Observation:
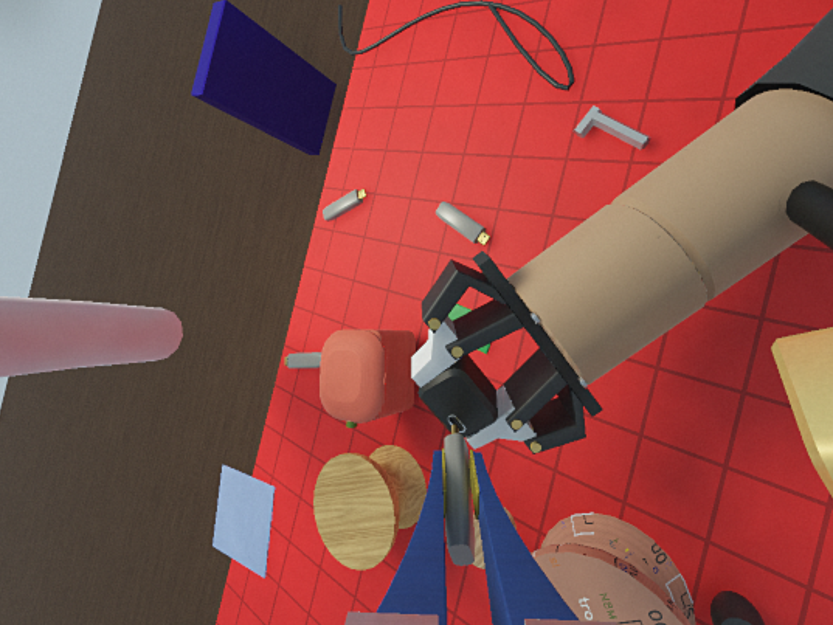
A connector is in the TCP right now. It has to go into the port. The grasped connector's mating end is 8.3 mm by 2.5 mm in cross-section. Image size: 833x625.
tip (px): (456, 430)
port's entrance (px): (456, 423)
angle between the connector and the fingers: 22 deg
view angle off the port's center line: 42 deg
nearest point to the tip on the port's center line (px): (456, 428)
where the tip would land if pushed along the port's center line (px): (456, 426)

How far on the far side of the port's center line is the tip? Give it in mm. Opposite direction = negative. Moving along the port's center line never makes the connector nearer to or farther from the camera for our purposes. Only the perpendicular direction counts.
1

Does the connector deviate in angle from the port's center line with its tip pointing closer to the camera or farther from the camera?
closer

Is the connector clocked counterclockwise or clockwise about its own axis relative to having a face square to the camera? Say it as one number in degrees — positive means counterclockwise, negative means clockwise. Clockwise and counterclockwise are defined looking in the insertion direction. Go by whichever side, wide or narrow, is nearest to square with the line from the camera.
12

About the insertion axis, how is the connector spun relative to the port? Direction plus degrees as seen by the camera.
CW 23°

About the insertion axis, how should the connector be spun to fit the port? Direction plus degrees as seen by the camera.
CCW 23°

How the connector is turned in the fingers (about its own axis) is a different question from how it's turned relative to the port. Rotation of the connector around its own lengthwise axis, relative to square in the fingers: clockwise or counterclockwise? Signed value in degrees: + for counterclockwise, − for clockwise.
16
